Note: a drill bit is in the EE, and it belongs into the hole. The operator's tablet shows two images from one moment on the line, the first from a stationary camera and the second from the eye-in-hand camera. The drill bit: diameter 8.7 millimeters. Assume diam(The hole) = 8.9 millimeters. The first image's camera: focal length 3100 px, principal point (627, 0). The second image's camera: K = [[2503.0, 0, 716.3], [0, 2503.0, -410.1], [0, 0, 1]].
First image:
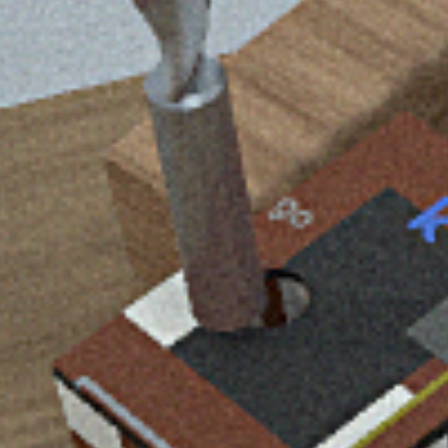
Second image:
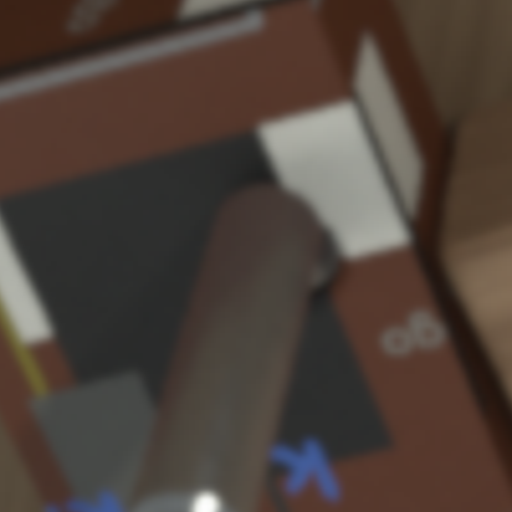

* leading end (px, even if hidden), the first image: (229, 307)
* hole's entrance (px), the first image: (269, 293)
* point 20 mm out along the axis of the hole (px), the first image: (245, 170)
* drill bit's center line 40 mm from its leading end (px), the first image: (179, 52)
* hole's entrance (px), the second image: (286, 264)
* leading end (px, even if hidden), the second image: (271, 223)
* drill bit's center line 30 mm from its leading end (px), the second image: (200, 481)
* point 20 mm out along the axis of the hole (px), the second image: (248, 428)
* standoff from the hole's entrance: 1.3 mm
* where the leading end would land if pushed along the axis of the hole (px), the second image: (273, 213)
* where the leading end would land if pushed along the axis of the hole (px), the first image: (231, 314)
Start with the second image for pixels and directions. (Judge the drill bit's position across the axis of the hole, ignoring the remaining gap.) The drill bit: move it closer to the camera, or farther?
Farther
